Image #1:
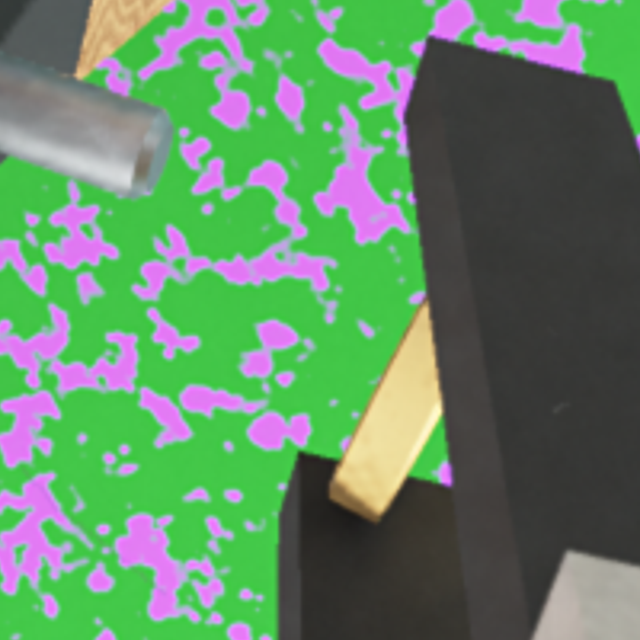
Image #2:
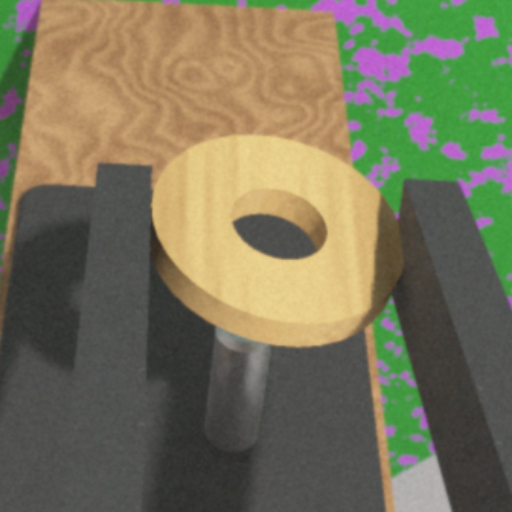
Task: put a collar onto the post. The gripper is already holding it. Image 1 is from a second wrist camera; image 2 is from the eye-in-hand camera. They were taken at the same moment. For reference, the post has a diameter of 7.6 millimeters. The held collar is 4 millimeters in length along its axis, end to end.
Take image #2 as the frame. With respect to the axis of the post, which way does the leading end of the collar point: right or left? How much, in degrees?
left, 8°
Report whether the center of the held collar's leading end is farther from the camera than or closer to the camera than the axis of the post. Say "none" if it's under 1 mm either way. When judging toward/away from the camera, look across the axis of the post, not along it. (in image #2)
closer
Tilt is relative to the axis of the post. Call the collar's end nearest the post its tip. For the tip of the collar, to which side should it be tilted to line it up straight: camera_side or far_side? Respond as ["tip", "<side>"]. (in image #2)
["tip", "camera_side"]
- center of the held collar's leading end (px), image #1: (422, 320)
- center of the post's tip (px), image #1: (160, 158)
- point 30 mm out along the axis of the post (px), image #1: (525, 288)
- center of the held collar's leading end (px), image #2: (270, 248)
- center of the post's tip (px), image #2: (245, 326)
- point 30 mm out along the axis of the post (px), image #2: (268, 147)
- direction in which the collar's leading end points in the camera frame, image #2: [-0.17, 0.69, 0.70]
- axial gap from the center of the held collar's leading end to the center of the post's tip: 24 mm
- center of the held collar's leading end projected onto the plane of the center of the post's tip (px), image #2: (250, 388)
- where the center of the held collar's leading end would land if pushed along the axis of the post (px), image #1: (115, 209)
